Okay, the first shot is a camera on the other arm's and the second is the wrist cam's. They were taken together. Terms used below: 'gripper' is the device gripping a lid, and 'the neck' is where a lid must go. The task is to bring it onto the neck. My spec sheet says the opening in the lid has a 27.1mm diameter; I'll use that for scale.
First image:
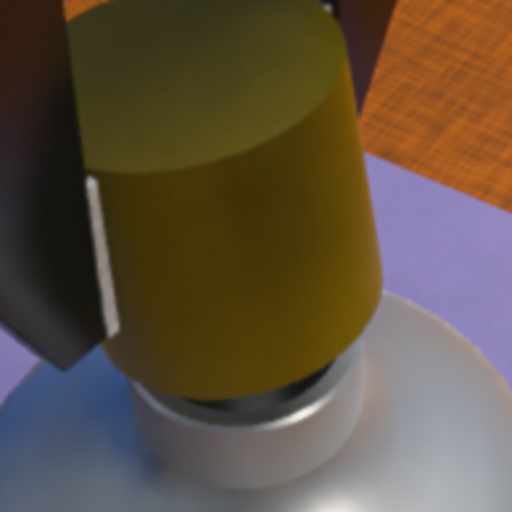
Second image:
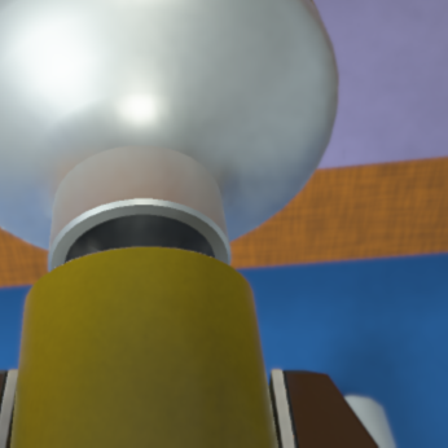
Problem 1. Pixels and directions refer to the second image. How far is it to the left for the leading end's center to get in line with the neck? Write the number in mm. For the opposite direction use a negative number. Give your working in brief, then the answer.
Leading end at [139, 306], neck at [140, 267]
Gap along the axis ≈ 6.4 mm
Pushed straight on, it lands at [138, 268]
Its miss has a component of 1.7 px to the left
Scale that way ≈ 6.98 px/mm
Offset = 1.7 / 6.98 = 0.2 mm
Final answer: -0.2
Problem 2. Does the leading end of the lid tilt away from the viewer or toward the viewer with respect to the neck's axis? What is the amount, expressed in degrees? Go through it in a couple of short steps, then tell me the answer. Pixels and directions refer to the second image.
Leading end at [139, 306]
10 mm back along its center line: [142, 382]
If it were straight, that would be at [142, 376]
The difference has a component of 7.7 px away from the viewer
At about 4.59 px/mm, that's 7.7 / 4.59 = 1.7 mm
Its tail end leans asin(1.7 / 10) = 10° that way, so its leading end points toward the viewer
Final answer: 10° toward
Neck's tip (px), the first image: [244, 331]
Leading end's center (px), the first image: [240, 292]
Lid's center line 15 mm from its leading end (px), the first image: [211, 184]
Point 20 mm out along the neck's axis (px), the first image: [231, 205]
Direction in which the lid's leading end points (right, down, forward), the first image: [0.06, 0.72, 0.69]
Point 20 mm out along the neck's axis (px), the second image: [145, 404]
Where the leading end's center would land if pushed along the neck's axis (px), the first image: [244, 329]
